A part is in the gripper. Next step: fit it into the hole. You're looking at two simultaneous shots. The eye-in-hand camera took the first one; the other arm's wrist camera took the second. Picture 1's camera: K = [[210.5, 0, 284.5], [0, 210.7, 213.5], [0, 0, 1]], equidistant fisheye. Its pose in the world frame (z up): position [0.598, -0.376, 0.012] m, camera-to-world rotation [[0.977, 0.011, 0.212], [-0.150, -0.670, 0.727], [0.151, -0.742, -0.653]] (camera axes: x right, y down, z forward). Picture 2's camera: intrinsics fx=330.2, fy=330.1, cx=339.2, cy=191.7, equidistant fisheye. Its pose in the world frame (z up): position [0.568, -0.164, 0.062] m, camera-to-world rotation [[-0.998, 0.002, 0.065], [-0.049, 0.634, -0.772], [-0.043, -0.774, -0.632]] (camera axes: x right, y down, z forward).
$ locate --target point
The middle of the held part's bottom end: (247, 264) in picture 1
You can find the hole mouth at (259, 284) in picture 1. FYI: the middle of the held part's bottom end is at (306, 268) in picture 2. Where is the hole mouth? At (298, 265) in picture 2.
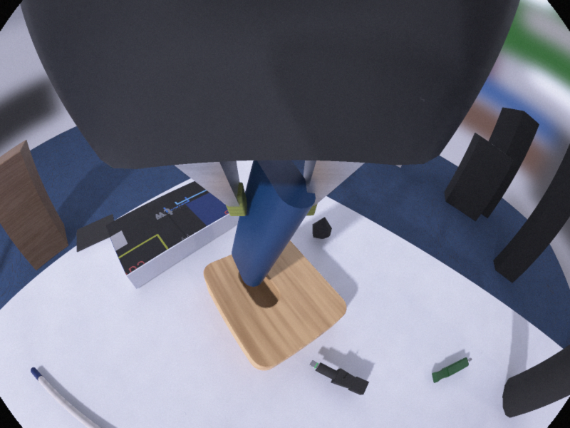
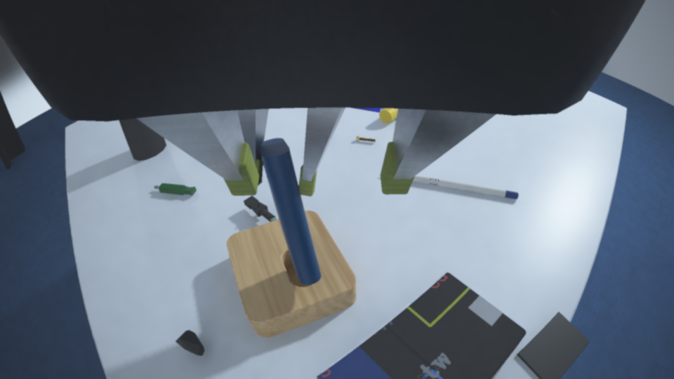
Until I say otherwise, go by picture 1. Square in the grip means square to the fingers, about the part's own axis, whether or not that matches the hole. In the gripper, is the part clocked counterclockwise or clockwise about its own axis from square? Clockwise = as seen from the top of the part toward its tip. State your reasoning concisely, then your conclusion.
Across its tip, its midline runs from (237, 268) to (256, 261)
Square in the fingers, that would run from (236, 263) to (257, 266)
So it's rolled about 28° counterclockwise
Final answer: counterclockwise

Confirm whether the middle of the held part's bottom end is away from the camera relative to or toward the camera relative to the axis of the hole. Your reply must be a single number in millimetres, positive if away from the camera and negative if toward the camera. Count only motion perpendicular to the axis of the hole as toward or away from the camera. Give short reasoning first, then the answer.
Picture 1: tip at (247, 264), hole at (259, 284)
Picture 2: tip at (306, 268), hole at (298, 265)
Let g be the gap along the axis, d the offset away from picture 1's camera, and s the offset to the right in picture 1
s ≈ -9.1 mm
In picture 1 it looks 12.8 mm out along the axis: 0.49 g + 0.87 d + 0.05 s = 12.8
In picture 2 it looks -2.9 mm out along the axis: 0.63 g - 0.71 d + 0.31 s = -2.9
Solving: g = 10.4 mm, d = 9.4 mm
Final answer: 9.4

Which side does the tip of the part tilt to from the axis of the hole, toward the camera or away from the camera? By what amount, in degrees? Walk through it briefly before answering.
Tip at (247, 264)
50 mm back along its center line: (263, 224)
If it were straight, that would be at (249, 209)
The difference has a component of 12.2 px toward the camera
At about 1.35 px/mm, that's 12.2 / 1.35 = 9.0 mm
Its top leans asin(9.0 / 50) = 10° that way, so its tip points away from the camera
Final answer: 10 degrees away

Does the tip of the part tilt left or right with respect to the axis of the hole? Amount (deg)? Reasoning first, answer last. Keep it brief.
Tip at (247, 264)
50 mm back along its center line: (263, 224)
If it were straight, that would be at (249, 209)
The difference has a component of 15.2 px right
At about 1.99 px/mm, that's 15.2 / 1.99 = 7.6 mm
Its top leans asin(7.6 / 50) = 9° that way, so its tip points left
Final answer: 9 degrees left
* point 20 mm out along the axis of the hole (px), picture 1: (260, 269)
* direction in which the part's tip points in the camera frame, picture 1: [-0.30, 0.59, 0.75]
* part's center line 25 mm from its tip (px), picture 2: (297, 237)
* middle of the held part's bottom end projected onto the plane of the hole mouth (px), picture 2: (308, 278)
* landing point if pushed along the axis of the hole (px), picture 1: (246, 272)
